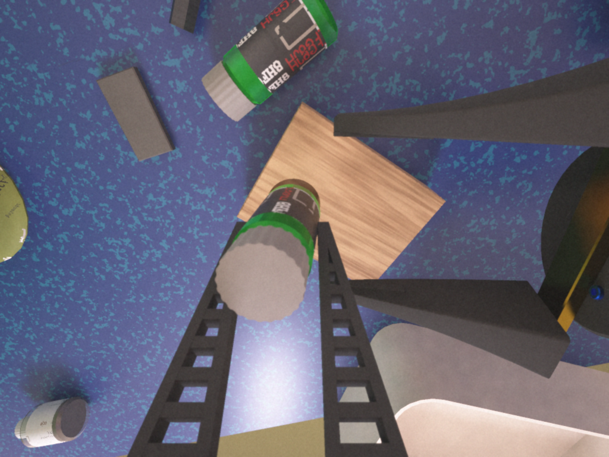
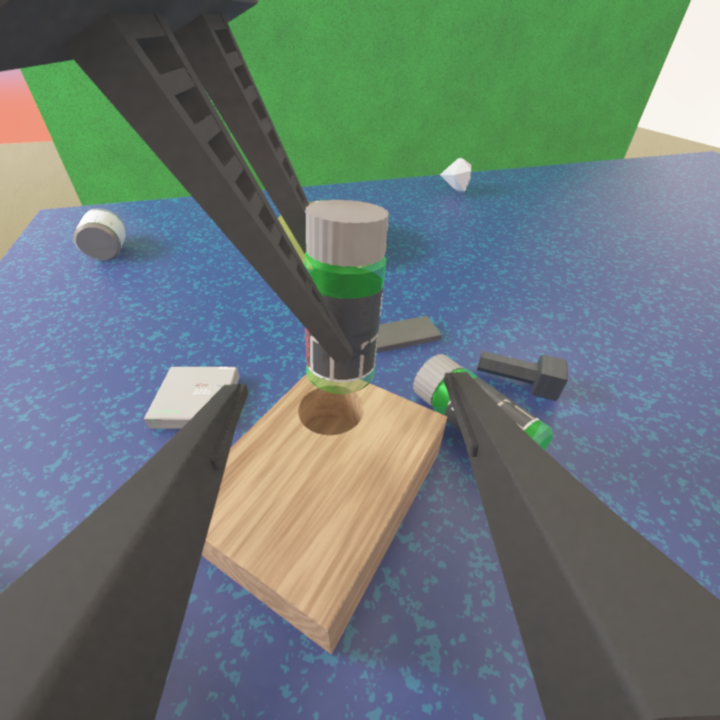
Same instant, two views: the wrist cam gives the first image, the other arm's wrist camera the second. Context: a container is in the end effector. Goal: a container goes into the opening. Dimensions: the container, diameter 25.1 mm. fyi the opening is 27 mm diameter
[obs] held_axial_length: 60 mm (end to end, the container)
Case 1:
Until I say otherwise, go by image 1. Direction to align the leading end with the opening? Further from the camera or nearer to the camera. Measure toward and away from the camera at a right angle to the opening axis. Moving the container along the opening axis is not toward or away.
Further

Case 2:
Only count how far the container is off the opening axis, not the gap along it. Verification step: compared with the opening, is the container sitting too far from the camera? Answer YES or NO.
NO

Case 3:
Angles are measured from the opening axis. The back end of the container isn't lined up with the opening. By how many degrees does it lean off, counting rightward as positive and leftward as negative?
-6°

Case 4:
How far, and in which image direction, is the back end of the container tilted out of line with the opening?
6° to the left

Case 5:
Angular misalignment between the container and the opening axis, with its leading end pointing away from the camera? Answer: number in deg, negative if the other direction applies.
2

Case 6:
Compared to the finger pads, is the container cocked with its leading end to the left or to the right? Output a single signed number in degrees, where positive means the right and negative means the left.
6

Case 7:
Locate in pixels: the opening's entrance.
(293, 204)

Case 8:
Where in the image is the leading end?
(292, 211)

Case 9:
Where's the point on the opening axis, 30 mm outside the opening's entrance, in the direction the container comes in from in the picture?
(291, 230)

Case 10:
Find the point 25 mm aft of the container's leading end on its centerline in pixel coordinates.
(282, 232)

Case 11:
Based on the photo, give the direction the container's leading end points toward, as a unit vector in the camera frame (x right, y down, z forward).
[0.10, -0.37, 0.92]

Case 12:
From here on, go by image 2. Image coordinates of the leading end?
(340, 375)

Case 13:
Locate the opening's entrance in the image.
(331, 408)

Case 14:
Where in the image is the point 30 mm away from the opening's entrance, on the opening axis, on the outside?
(328, 353)

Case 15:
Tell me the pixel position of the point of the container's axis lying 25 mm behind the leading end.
(342, 317)

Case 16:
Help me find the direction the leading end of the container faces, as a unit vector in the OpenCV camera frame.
[-0.06, 0.81, 0.58]

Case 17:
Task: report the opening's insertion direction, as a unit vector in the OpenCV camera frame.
[-0.01, 0.75, 0.66]

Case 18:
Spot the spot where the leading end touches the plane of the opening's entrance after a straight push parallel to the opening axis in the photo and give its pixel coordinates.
(341, 408)

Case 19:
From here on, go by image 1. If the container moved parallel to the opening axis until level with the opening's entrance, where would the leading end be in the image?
(293, 197)
